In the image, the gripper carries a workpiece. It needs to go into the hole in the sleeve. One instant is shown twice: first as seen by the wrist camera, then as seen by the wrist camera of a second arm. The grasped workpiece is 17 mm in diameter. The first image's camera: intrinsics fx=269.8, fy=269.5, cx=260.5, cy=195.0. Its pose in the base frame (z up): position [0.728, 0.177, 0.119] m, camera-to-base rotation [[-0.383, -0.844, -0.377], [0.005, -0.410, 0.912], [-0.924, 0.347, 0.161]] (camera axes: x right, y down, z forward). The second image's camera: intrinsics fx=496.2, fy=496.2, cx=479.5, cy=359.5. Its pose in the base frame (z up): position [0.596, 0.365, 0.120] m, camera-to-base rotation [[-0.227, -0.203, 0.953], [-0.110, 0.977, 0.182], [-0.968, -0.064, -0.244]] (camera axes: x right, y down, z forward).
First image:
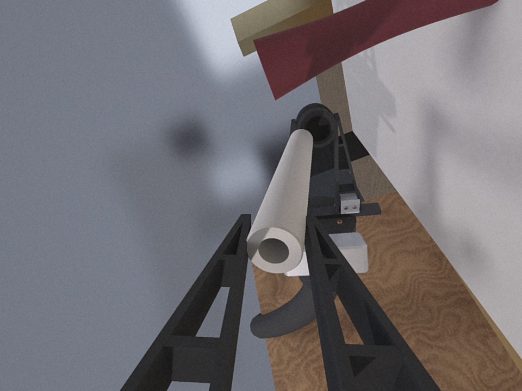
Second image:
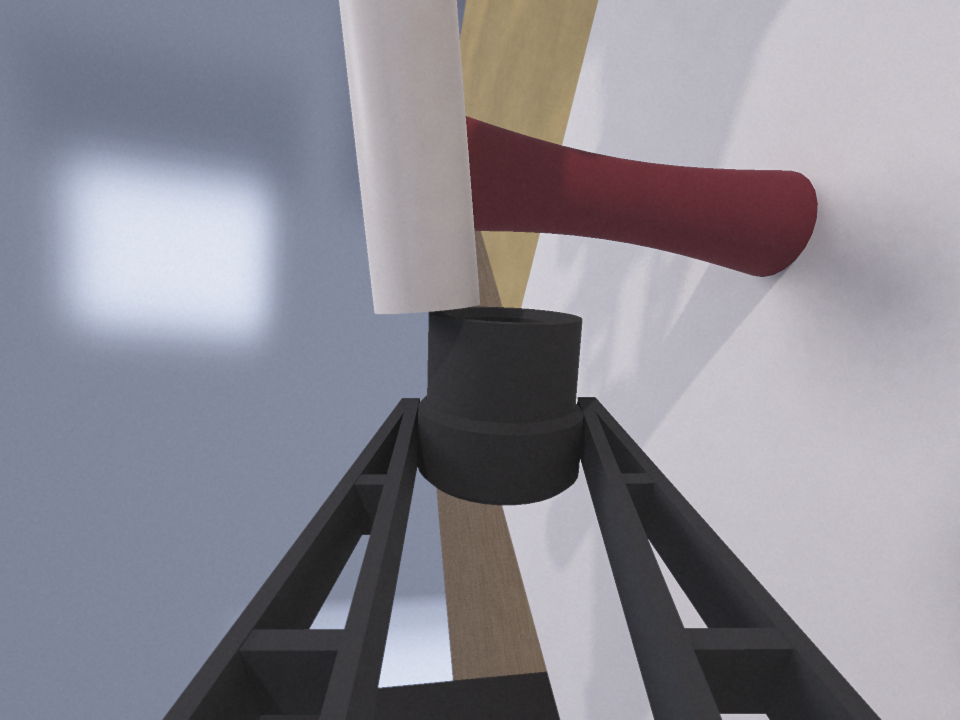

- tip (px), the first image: (301, 140)
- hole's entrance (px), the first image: (318, 129)
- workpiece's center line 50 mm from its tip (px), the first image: (295, 162)
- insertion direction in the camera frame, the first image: [0.07, -0.43, 0.90]
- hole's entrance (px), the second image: (505, 314)
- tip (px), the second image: (427, 308)
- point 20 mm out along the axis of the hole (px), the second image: (510, 194)
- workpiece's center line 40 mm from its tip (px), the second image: (402, 38)
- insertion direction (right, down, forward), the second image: [-0.04, 0.98, 0.20]
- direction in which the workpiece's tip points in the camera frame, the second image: [0.08, 0.98, 0.17]
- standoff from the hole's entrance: 1 mm
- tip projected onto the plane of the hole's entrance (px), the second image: (427, 315)
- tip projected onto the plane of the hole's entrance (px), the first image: (301, 140)
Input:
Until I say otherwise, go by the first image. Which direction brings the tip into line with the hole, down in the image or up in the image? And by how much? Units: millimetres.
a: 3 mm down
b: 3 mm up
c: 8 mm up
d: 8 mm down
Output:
c
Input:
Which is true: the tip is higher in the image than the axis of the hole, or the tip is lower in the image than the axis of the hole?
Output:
lower
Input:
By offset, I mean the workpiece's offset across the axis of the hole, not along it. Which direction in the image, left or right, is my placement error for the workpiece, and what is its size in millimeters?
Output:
Left, 12 mm
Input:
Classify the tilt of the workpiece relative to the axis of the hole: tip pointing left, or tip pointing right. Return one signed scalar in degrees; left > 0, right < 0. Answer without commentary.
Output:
-7
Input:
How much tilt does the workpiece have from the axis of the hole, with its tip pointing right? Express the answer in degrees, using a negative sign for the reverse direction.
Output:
7
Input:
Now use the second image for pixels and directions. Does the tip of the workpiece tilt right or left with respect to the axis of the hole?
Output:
right
